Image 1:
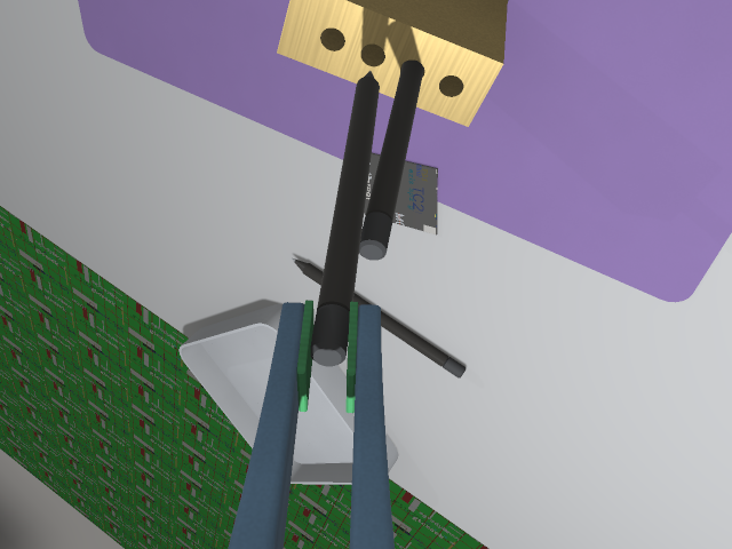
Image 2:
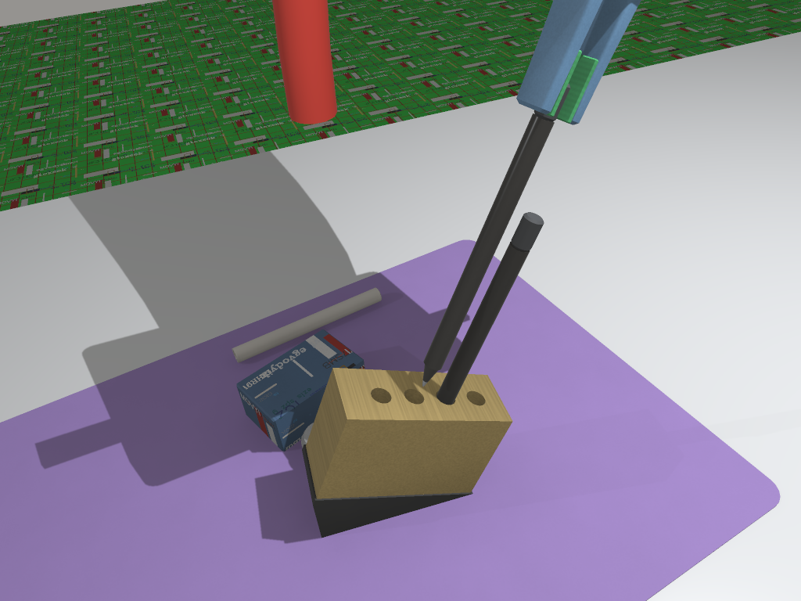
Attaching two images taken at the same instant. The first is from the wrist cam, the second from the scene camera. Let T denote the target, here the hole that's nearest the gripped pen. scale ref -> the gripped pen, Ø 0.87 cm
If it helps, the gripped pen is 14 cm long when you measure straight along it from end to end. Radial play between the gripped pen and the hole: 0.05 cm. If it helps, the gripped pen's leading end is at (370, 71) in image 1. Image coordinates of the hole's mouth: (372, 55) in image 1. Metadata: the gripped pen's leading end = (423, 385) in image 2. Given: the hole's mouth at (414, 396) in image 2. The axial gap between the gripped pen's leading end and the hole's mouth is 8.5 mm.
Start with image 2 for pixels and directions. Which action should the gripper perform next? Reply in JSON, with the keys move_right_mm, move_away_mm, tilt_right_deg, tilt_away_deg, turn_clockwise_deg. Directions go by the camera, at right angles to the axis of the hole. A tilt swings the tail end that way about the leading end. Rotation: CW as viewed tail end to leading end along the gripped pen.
{"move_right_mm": -1.7, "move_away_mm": 0.8, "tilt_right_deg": 0, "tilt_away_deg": -7, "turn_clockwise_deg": 0}

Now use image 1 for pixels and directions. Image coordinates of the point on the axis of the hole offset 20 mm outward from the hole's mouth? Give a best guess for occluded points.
(364, 83)

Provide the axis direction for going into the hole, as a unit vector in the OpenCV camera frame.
[0.17, -0.74, 0.65]

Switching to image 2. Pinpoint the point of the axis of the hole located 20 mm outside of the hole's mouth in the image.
(428, 364)

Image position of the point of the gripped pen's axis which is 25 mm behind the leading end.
(443, 340)

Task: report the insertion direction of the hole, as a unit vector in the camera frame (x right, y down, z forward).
[-0.31, 0.79, 0.53]

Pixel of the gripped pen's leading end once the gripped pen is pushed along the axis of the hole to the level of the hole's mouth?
(417, 399)

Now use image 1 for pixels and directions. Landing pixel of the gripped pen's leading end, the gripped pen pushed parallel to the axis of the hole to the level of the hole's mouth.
(373, 59)

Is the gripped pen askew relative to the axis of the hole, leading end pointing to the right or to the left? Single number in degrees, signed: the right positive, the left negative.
-4

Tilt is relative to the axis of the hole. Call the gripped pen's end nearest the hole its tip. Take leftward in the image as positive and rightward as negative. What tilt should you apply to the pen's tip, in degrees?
-4°
